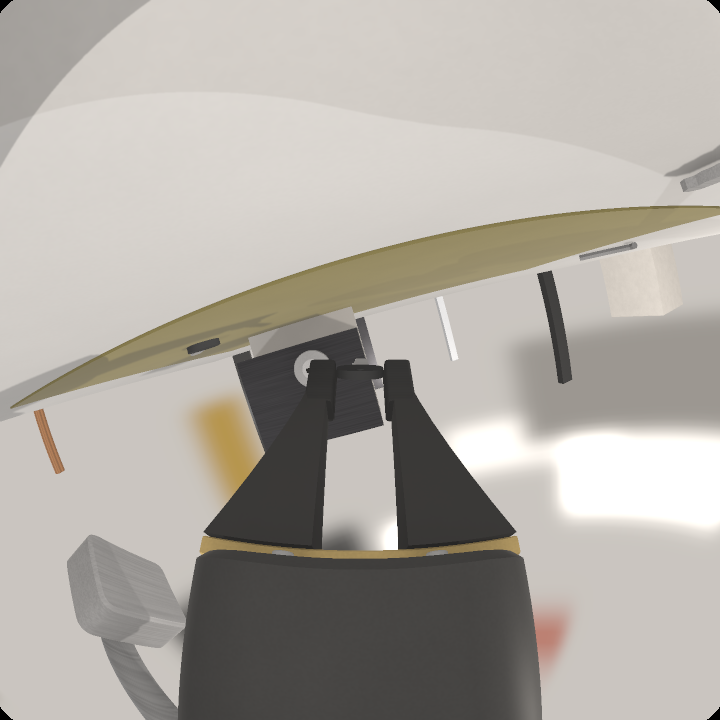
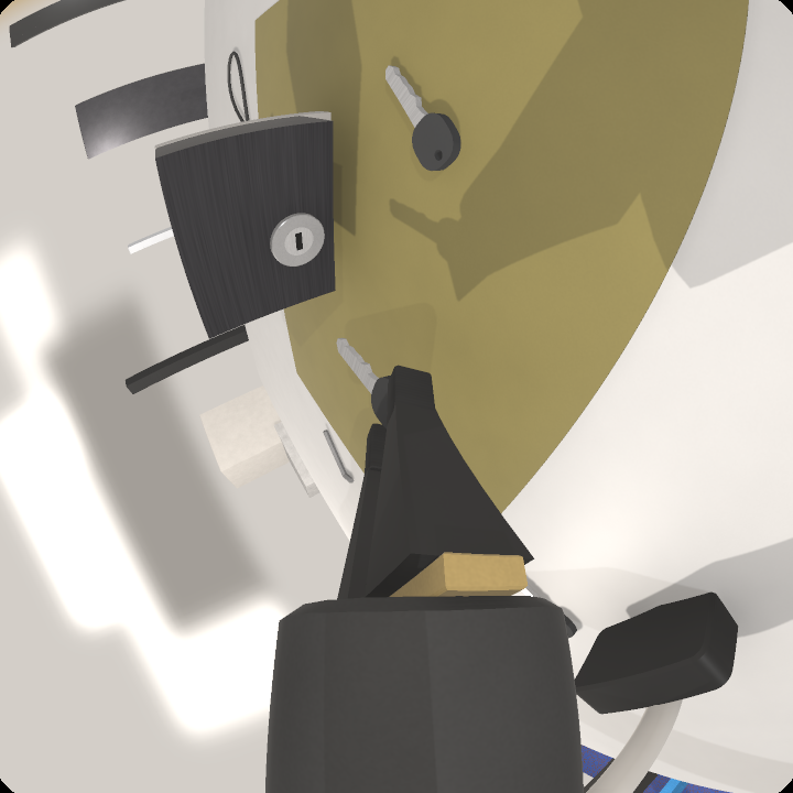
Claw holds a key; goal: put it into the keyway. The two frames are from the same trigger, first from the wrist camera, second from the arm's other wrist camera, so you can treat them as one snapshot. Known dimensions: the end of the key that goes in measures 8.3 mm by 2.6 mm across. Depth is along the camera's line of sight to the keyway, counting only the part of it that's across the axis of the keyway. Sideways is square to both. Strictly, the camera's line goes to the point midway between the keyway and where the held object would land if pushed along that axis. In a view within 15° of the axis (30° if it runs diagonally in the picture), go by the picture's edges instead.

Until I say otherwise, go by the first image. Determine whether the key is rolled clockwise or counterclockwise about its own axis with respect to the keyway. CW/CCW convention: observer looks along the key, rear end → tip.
Clockwise
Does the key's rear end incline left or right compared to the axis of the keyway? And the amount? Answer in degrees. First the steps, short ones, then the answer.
Tip at (359, 360)
50 mm back along its center line: (359, 374)
If it were straight, that would be at (359, 374)
The difference has a component of 0.0 px left
At about 2.47 px/mm, that's 0.0 / 2.47 = 0.0 mm
Its rear end leans asin(0.0 / 50) = 0° that way
=> 0 degrees
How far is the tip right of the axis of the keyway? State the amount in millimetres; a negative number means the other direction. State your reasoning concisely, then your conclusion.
Tip at (359, 360), keyway at (312, 369)
Gap along the axis ≈ 36.7 mm
Pushed straight in, it lands at (359, 354)
Its miss has a component of 47.8 px right
Scale that way ≈ 1.45 px/mm
Offset = 47.8 / 1.45 = 33.0 mm
=> 33.0
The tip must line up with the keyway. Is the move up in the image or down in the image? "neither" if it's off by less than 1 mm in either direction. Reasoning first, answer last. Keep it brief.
Tip at (359, 360), keyway at (312, 369)
Gap along the axis ≈ 36.7 mm
Pushed straight in, it lands at (359, 354)
Its miss has a component of 14.8 px up in the image
Scale that way ≈ 1.45 px/mm
Offset = 14.8 / 1.45 = 10.2 mm
=> Down
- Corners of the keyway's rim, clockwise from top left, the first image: (305, 368), (317, 365), (319, 369), (306, 373)
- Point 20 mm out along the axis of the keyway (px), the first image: (307, 373)
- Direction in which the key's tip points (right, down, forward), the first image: [0.00, -0.11, 0.99]
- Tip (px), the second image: (339, 340)
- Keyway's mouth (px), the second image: (299, 241)
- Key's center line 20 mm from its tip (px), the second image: (361, 368)
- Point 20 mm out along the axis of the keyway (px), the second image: (316, 258)
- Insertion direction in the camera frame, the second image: [-0.57, -0.68, 0.47]
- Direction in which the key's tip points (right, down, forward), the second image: [-0.57, -0.68, 0.47]
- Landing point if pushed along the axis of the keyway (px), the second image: (306, 299)
